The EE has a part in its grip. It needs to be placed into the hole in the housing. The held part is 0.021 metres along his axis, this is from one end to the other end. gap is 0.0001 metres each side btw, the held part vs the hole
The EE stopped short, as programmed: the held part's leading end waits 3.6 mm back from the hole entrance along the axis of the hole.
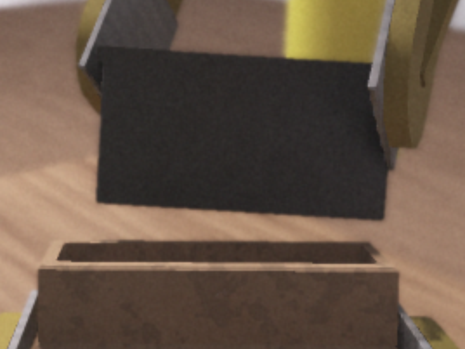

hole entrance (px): [214, 252]
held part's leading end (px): [237, 207]
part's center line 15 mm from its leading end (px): [244, 99]
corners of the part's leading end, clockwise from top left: [99, 193], [369, 210], [386, 222], [94, 204]
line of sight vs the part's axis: 80.1°
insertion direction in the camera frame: [0.00, 1.00, 0.10]
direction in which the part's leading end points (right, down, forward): [-0.06, 1.00, 0.06]
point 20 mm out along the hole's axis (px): [216, 95]
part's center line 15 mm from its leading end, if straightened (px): [238, 99]
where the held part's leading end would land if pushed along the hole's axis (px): [236, 233]

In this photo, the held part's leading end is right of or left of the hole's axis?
right

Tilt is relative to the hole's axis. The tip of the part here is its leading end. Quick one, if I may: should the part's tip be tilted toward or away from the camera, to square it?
Away

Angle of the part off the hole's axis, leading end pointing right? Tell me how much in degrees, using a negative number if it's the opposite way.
-3.0

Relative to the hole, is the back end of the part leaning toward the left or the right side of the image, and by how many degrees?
Toward the right side, 3.0 degrees

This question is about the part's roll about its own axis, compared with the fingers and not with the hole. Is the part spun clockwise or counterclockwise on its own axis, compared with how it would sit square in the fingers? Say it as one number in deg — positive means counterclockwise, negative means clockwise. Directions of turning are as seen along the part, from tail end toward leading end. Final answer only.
26.3

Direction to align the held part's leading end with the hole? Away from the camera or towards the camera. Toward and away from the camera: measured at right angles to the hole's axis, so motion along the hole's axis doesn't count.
towards
